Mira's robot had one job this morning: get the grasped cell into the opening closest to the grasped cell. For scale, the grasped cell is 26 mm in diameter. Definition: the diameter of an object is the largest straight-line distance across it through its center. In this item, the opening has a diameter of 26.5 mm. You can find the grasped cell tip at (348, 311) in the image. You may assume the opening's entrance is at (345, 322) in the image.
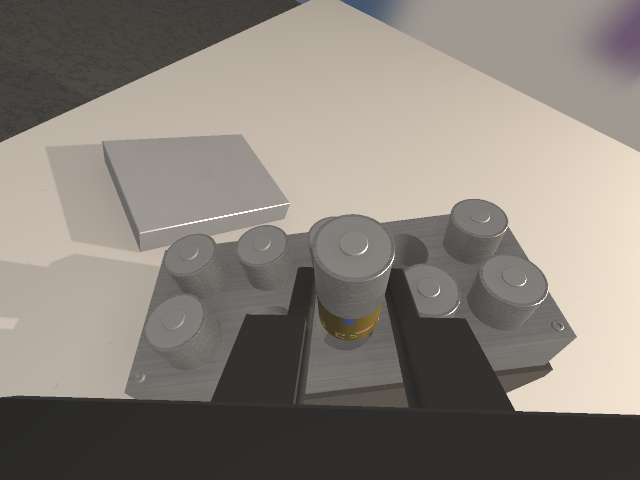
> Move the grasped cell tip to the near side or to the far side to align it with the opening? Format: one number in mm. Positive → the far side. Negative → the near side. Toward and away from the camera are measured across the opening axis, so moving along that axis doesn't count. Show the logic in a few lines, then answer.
Tip at (348, 311), opening at (345, 322)
Gap along the axis ≈ 11.8 mm
Pushed straight in, it lands at (349, 323)
Its miss has a component of 1.6 px to the near side
Scale that way ≈ 2.03 px/mm
Offset = 1.6 / 2.03 = 0.8 mm
Final answer: 0.8
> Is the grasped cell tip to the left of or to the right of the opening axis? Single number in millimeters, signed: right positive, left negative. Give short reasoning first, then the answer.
Tip at (348, 311), opening at (345, 322)
Gap along the axis ≈ 11.8 mm
Pushed straight in, it lands at (349, 323)
Its miss has a component of 4.1 px right
Scale that way ≈ 2.18 px/mm
Offset = 4.1 / 2.18 = 1.9 mm
Final answer: 1.9
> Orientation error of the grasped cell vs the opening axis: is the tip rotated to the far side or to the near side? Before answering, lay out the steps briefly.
If it were straight, the grasped cell would be seen about 28° from end-on
It's seen about 24° from end-on
Its back end leans 28 - 24 = 4° to the near side, so its tip points to the far side
Final answer: far side
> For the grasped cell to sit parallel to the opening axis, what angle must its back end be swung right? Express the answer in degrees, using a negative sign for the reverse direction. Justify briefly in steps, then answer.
Tip at (348, 311)
50 mm back along its center line: (353, 244)
If it were straight, that would be at (343, 237)
The difference has a component of 8.9 px right
At about 3.17 px/mm, that's 8.9 / 3.17 = 2.8 mm
Its back end leans asin(2.8 / 50) = 3° that way, so its tip points left
Final answer: -3
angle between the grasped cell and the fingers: 61 degrees
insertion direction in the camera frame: [0.09, 0.65, 0.75]
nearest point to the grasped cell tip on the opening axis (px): (344, 309)
